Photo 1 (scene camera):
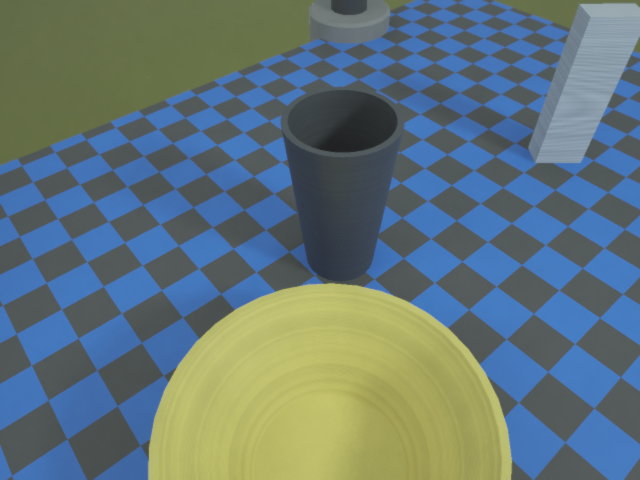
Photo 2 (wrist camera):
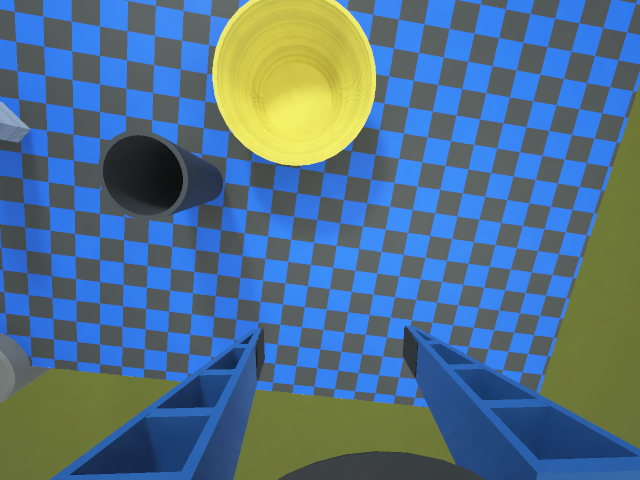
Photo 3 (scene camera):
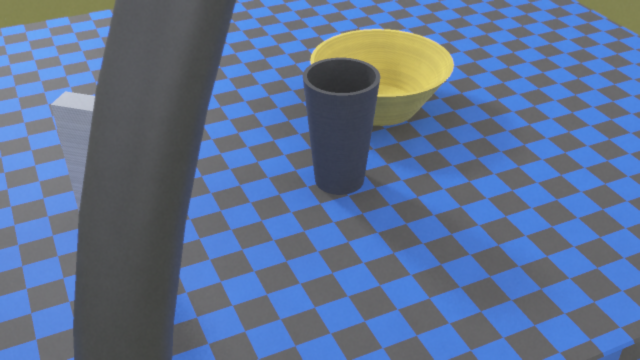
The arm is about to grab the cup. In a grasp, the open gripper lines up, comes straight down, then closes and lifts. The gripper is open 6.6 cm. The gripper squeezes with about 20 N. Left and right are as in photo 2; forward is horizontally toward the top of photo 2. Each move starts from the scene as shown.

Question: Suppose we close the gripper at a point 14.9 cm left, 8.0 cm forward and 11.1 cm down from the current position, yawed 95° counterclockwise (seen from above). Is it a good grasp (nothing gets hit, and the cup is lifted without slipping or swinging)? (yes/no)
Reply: yes

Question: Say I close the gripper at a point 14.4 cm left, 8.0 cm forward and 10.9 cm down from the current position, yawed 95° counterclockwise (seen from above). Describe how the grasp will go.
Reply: It's held firmly, and lifts cleanly.

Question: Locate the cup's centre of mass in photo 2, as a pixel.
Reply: [180, 179]

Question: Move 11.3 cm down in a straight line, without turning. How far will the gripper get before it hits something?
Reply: All the way
